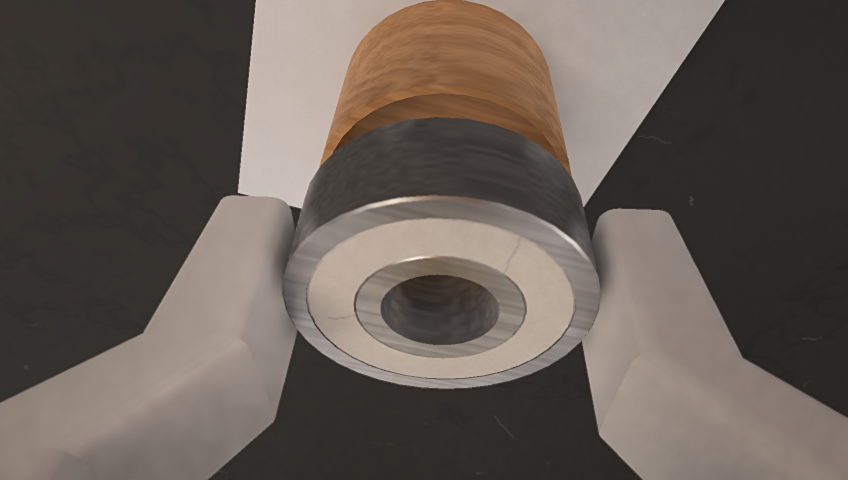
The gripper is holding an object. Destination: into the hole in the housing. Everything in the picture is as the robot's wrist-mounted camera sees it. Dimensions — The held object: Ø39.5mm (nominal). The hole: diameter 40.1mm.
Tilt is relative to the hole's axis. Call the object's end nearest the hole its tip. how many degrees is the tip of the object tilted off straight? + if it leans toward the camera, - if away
+2°
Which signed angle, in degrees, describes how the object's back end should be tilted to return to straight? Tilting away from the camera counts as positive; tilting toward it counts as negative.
-2°
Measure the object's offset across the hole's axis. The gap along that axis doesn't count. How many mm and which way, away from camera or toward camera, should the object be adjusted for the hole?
7 mm away from the camera.
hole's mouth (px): (443, 197)
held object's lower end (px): (442, 232)
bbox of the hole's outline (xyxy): [326, 94, 563, 275]
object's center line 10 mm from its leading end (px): (440, 288)
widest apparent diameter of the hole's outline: 237 px
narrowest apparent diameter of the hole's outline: 180 px
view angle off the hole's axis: 41 degrees
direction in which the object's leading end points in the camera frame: [0.04, -0.72, 0.69]
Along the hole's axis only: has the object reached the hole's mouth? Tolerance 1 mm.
no
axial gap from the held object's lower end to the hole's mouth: 15 mm
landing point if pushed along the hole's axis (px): (444, 165)
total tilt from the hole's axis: 2 degrees
